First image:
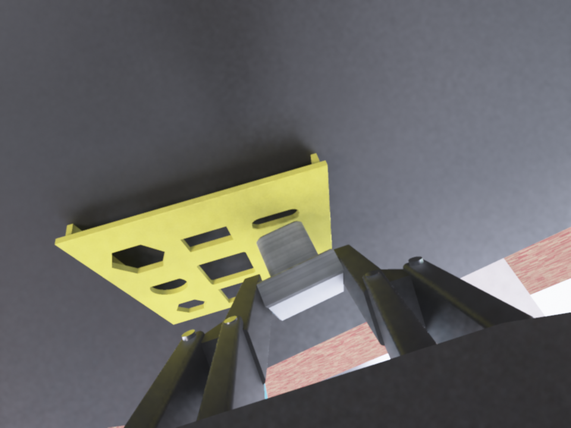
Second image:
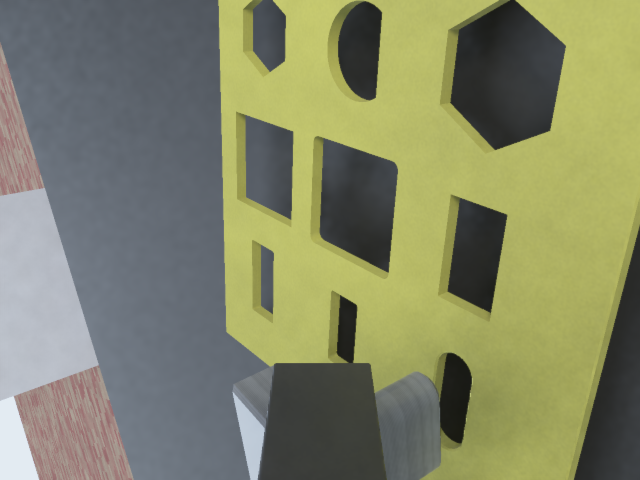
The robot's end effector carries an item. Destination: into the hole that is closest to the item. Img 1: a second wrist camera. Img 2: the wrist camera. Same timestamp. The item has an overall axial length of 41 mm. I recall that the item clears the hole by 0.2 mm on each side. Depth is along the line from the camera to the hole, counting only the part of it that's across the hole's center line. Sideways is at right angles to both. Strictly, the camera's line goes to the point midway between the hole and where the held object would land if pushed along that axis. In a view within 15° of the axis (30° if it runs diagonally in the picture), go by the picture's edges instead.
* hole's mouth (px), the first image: (275, 219)
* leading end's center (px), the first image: (278, 231)
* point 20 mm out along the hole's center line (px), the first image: (284, 249)
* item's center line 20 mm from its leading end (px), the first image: (293, 262)
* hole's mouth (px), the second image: (448, 402)
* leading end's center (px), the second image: (429, 418)
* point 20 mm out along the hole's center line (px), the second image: (394, 435)
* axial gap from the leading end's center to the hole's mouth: 9 mm
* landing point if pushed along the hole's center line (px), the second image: (453, 403)
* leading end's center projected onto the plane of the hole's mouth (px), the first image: (274, 218)
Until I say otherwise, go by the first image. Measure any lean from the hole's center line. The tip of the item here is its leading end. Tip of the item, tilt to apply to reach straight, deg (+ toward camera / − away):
-7°
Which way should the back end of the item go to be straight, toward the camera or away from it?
Toward the camera, by 7°.
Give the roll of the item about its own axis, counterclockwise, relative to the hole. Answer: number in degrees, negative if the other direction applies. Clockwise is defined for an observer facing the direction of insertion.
4
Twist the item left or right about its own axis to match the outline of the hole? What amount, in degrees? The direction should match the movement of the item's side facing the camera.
4° right
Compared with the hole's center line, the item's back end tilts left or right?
right
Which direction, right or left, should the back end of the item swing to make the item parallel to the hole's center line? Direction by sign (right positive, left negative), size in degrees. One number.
-8
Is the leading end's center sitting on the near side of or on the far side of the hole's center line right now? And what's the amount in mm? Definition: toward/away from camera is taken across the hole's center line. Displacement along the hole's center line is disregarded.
1 mm to the near side
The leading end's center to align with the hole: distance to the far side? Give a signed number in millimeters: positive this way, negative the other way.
1
